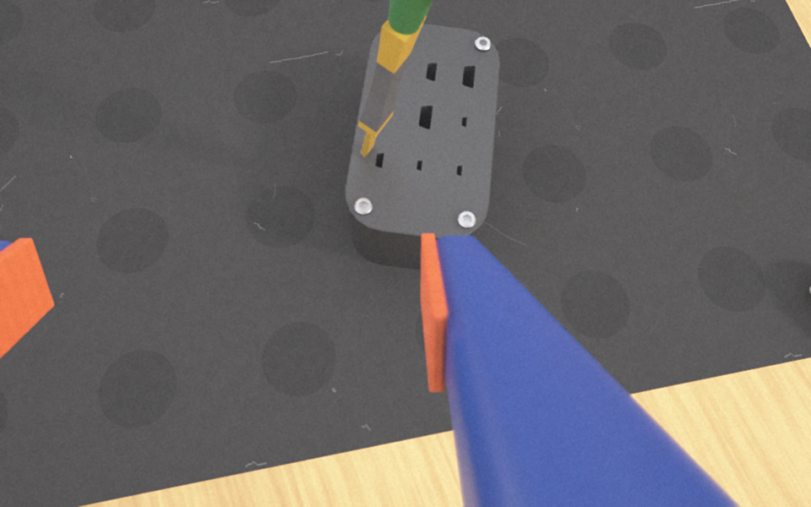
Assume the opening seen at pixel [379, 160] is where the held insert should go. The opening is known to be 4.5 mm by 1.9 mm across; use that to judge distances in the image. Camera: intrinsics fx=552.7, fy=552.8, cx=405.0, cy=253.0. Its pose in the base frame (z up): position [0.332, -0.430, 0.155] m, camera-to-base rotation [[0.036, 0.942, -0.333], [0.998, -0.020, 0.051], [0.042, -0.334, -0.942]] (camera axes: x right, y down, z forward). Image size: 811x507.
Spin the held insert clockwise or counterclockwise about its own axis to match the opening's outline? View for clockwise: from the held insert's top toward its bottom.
counterclockwise
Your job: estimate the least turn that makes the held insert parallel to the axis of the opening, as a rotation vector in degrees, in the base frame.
[10, -1, 0]
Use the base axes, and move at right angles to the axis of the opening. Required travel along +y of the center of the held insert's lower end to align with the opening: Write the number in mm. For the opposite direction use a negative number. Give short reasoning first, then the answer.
Move right ≈ 3.4 mm, along [-0.01, 1.00, 0.00]
Move to the far side ≈ -2.7 mm, along [-1.00, -0.01, 0.00]
y: 3.4 × 1.0 + -2.7 × -0.01 = 3.4 mm
So: 3.4
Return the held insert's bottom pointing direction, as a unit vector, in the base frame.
[-0.03, -0.17, -0.99]
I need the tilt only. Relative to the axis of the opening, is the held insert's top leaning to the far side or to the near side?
near side
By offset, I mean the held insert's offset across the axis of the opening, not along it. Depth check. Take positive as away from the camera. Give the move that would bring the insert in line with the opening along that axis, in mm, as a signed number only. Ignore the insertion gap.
-2.7
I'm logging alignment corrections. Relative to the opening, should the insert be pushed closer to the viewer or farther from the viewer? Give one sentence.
It should be pushed closer to the viewer.
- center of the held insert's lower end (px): [366, 150]
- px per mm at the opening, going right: 3.9
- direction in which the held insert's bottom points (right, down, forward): [-0.21, 0.31, 0.93]
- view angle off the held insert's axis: 30°
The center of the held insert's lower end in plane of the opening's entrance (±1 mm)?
yes
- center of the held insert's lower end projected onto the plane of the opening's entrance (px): [366, 151]
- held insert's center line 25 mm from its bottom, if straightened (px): [363, 91]
